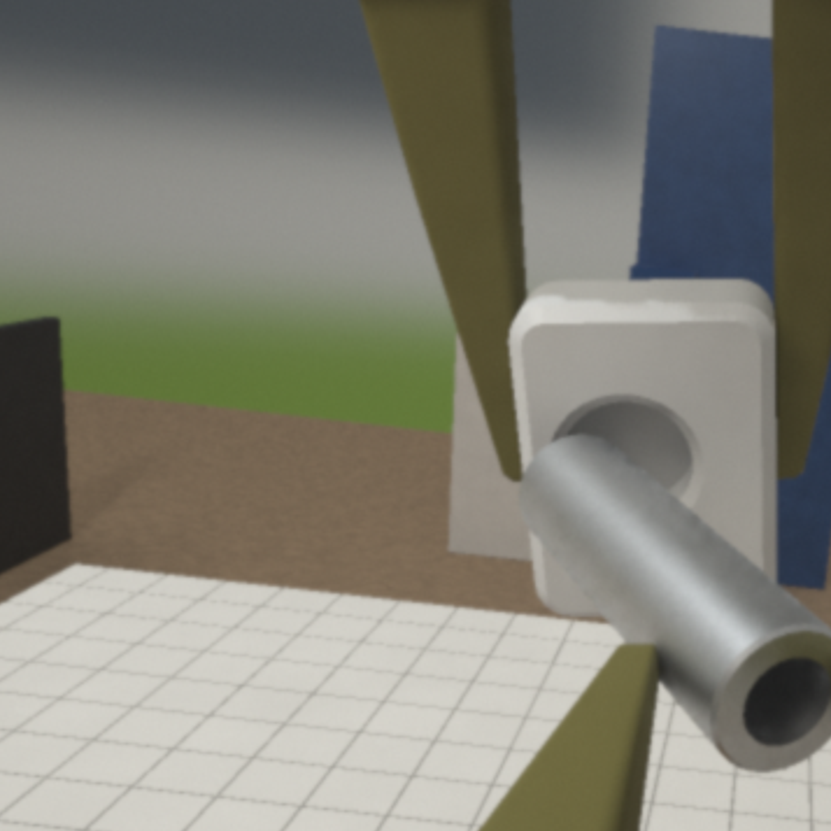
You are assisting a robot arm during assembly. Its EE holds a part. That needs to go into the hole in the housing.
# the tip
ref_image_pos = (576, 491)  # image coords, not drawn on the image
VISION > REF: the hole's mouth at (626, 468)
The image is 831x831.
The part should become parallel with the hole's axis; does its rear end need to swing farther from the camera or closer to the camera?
Farther
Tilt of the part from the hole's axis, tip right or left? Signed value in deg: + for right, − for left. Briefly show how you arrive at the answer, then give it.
Tip at (576, 491)
50 mm back along its center line: (709, 623)
If it were straight, that would be at (523, 659)
The difference has a component of 169.7 px right
At about 7.87 px/mm, that's 169.7 / 7.87 = 21.6 mm
Its rear end leans asin(21.6 / 50) = 26° that way, so its tip points left
Answer: -26
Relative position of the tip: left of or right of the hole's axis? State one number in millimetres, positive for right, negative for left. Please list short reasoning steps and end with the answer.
Tip at (576, 491), hole at (626, 468)
Gap along the axis ≈ 5.6 mm
Pushed straight in, it lands at (580, 477)
Its miss has a component of 41.1 px left
Scale that way ≈ 6.09 px/mm
Offset = 41.1 / 6.09 = 6.7 mm
Answer: -6.7
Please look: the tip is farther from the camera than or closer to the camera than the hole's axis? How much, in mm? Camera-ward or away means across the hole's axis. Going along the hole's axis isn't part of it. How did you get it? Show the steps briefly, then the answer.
Tip at (576, 491), hole at (626, 468)
Gap along the axis ≈ 5.6 mm
Pushed straight in, it lands at (580, 477)
Its miss has a component of 20.6 px farther from the camera
Scale that way ≈ 5.47 px/mm
Offset = 20.6 / 5.47 = 3.8 mm
Answer: 3.8 mm farther
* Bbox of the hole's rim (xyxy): [559, 406, 691, 526]
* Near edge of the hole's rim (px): (642, 408)
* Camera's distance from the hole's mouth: 20.4 cm
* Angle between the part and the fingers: 28°
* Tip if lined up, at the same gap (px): (622, 482)
